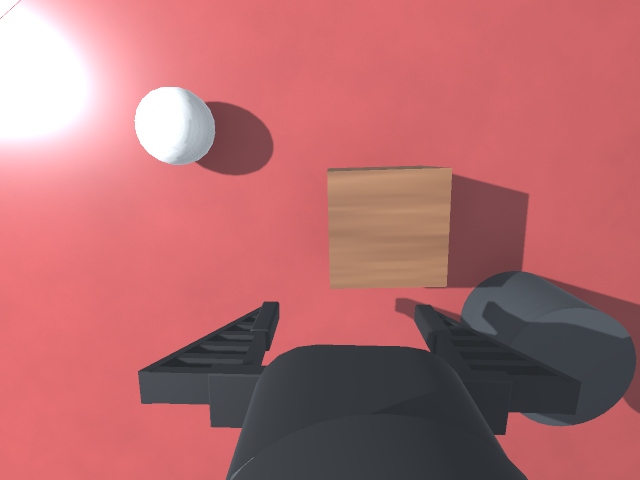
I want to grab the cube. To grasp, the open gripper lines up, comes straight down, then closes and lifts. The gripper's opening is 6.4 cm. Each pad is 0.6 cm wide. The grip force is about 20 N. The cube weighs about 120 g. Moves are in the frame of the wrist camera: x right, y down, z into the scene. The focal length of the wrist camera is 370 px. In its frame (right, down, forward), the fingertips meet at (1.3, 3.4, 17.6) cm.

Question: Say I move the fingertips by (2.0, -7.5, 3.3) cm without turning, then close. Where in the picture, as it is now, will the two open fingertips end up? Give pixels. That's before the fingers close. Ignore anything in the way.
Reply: (321, 166) and (435, 167)

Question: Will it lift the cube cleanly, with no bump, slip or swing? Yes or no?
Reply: Yes

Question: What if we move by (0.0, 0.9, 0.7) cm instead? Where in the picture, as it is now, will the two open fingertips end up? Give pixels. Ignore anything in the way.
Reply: (281, 324) and (410, 327)

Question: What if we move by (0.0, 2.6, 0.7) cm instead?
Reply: (281, 360) and (410, 363)

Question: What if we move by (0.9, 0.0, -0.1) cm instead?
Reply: (297, 310) and (433, 313)

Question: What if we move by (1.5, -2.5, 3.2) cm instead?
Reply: (312, 255) and (426, 257)

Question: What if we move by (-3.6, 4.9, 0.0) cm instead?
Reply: (204, 412) and (338, 416)

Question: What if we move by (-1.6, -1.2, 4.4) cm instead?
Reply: (261, 276) and (368, 278)
